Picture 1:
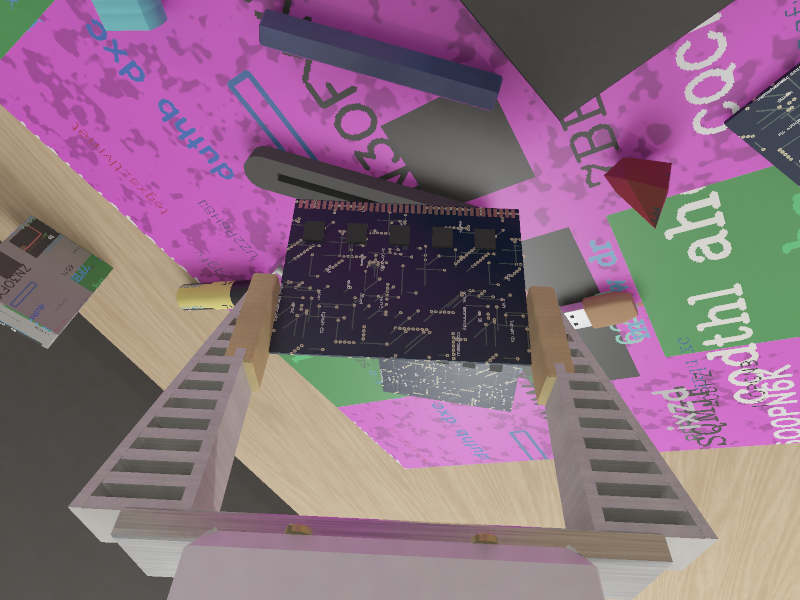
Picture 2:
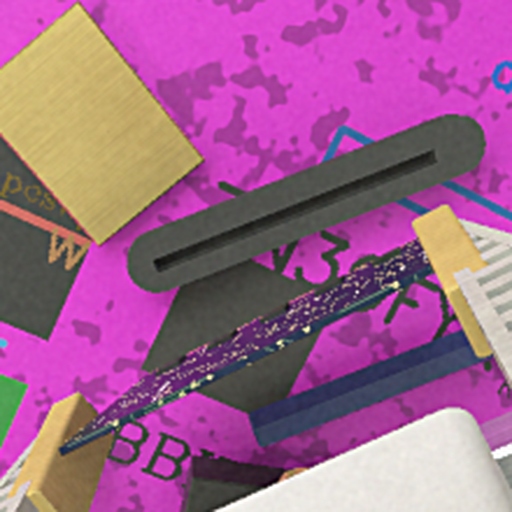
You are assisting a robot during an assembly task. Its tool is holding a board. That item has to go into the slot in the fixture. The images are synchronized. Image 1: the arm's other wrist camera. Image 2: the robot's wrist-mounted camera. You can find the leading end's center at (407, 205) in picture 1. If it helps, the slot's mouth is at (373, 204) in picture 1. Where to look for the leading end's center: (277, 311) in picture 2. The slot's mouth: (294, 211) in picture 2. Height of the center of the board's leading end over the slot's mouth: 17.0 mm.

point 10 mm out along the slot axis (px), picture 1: (366, 220)
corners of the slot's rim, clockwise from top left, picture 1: (277, 173), (470, 228), (468, 235), (277, 180)
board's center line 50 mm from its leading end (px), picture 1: (400, 337)
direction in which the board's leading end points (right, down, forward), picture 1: [0.04, -0.87, 0.49]
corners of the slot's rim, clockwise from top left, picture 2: (152, 260), (433, 149), (437, 162), (157, 273)
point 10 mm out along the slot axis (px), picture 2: (300, 217)
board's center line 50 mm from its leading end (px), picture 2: (241, 357)
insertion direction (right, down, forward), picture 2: [-0.10, -0.29, 0.95]
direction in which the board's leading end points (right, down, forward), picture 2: [0.16, -0.19, 0.97]
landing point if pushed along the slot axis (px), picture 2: (269, 294)
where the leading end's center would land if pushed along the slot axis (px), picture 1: (416, 176)

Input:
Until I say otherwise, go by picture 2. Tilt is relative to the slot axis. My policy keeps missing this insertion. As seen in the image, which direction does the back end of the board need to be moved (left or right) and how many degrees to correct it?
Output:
Right, 14.9 degrees

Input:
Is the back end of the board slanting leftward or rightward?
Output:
It slants leftward.

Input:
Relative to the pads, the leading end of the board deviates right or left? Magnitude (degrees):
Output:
0.0°

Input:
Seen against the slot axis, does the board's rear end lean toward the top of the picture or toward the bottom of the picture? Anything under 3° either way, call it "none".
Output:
up

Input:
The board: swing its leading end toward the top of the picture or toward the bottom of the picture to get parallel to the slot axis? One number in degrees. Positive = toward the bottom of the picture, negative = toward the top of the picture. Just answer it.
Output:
-5.8

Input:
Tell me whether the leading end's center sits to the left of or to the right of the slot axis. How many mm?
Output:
left, 6 mm

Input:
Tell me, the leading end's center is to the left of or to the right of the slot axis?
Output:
left

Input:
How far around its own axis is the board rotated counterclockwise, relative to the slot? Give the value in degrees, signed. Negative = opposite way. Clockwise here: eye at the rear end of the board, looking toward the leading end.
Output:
+7.7

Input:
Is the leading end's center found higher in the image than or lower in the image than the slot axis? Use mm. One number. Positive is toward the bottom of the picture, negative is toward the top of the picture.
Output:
+22

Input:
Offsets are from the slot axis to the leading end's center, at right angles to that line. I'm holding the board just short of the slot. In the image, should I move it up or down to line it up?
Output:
up
